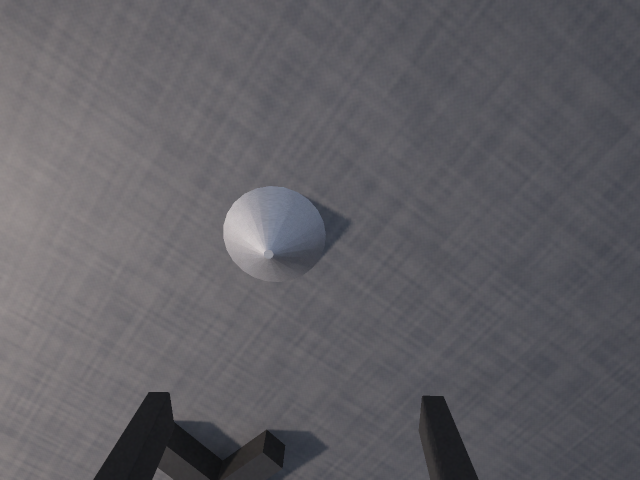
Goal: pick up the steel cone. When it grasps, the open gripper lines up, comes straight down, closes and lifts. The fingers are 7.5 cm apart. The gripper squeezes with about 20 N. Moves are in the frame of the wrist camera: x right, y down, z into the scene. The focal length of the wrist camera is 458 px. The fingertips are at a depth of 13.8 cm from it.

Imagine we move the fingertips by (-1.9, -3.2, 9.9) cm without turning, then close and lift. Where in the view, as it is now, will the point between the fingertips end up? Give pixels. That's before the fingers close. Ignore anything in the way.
(269, 278)

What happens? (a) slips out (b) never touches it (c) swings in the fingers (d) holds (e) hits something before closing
a

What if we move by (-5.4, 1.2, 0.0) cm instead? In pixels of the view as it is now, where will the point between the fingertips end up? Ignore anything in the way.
(118, 452)

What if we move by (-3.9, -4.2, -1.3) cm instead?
(151, 275)
